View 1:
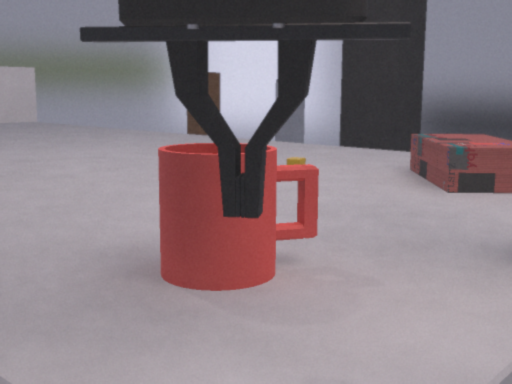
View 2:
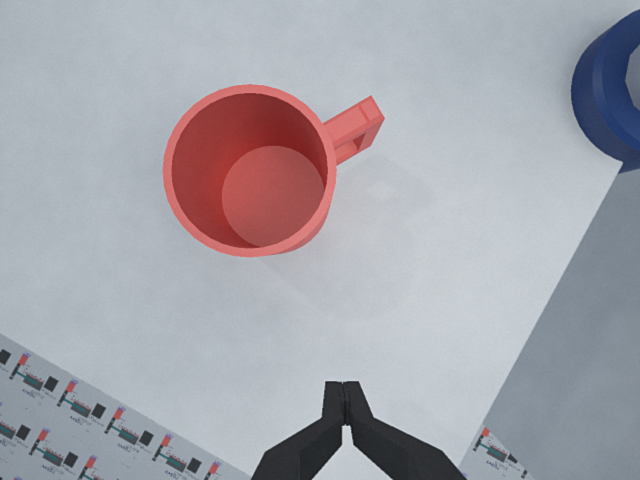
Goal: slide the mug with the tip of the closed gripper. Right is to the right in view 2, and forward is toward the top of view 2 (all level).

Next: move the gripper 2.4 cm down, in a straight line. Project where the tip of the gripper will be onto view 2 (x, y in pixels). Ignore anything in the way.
(339, 373)

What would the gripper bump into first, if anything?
Nothing

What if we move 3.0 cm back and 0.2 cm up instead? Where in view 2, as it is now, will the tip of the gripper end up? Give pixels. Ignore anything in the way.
(342, 464)

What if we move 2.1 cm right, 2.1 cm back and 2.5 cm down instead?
(379, 413)

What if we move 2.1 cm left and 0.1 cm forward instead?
(296, 390)
